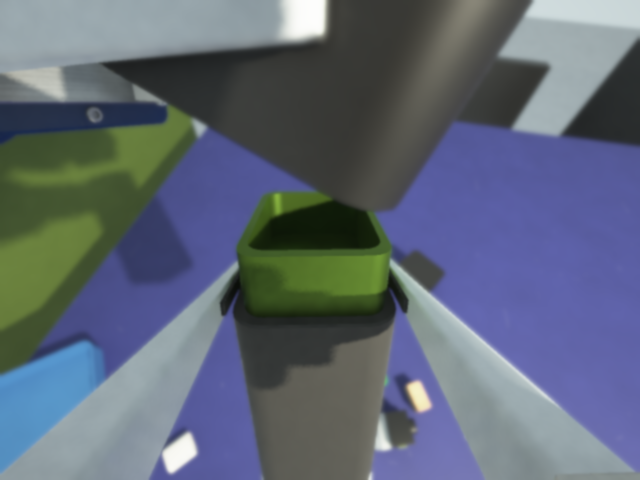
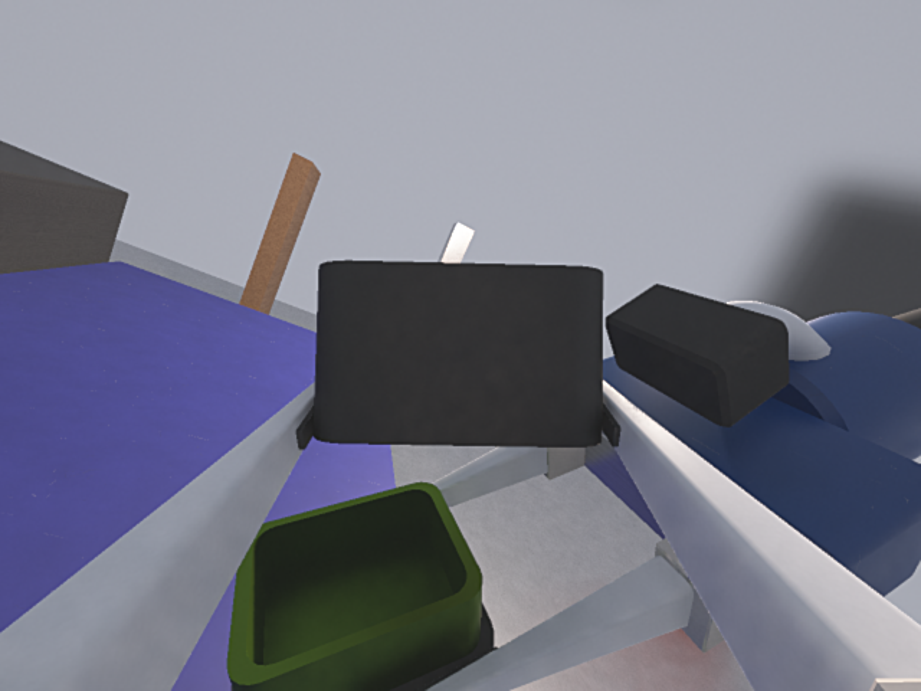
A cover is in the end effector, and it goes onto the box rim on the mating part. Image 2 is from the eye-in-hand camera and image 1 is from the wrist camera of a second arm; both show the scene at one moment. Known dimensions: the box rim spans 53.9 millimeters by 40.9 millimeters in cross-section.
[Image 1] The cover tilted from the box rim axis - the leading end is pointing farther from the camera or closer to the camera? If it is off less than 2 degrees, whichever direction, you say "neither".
farther
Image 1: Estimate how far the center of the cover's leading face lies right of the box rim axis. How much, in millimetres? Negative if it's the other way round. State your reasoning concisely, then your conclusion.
Leading end at (310, 112), box rim at (313, 215)
Gap along the axis ≈ 31.9 mm
Pushed straight on, it lands at (312, 255)
Its miss has a component of 2.2 px left
Scale that way ≈ 3.48 px/mm
Offset = 2.2 / 3.48 = 0.6 mm
So: -0.6
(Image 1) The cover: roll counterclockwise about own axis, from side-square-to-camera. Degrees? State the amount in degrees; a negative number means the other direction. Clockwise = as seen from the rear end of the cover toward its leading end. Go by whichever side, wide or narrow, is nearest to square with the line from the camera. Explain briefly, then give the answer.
Across its leading end, its midline runs from (215, 61) to (411, 169)
Square to the camera, that would run from (194, 60) to (409, 158)
So it's rolled about 19° clockwise
So: -19
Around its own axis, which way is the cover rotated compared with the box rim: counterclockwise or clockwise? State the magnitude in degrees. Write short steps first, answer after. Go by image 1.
Across its leading end, its midline runs from (215, 61) to (411, 169)
Matched to the box rim, that would run from (192, 60) to (408, 156)
So it's rolled about 22° clockwise
So: clockwise, 22 degrees
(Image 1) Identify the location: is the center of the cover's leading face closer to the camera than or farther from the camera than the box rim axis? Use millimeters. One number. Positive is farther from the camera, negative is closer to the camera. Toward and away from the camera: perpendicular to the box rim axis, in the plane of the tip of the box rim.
-26.3
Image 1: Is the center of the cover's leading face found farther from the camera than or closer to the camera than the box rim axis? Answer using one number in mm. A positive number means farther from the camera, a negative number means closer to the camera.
-26.3
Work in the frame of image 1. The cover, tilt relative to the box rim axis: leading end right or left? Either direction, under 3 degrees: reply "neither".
left
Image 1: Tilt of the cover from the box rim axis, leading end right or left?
left
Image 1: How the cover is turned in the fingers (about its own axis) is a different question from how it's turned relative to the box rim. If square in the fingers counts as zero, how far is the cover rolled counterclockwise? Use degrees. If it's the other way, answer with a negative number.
1
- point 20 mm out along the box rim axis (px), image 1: (313, 152)
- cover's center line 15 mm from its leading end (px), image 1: (342, 23)
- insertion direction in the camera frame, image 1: [0.00, 0.89, 0.45]
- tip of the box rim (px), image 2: (356, 557)
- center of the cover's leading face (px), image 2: (457, 426)
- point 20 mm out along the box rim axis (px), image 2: (349, 493)
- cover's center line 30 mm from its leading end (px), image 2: (460, 301)
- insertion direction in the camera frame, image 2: [-0.01, 0.93, 0.38]
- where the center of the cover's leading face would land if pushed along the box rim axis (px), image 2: (456, 527)
